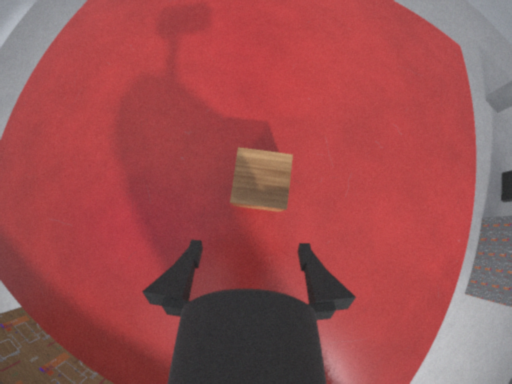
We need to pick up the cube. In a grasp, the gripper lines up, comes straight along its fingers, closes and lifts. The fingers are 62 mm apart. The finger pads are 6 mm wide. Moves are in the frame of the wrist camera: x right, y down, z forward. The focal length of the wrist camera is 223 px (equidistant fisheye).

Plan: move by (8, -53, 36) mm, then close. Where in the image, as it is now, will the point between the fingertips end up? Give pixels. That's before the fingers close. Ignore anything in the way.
(261, 168)

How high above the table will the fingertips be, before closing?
34 mm

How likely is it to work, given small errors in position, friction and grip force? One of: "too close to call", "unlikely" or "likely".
likely

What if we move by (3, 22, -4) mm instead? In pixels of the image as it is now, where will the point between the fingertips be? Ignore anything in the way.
(254, 280)

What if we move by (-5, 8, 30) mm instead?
(244, 247)

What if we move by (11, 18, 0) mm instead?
(266, 272)

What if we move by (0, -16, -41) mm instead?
(247, 234)

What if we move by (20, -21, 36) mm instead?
(276, 209)

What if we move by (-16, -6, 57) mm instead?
(234, 224)

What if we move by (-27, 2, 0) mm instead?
(209, 249)
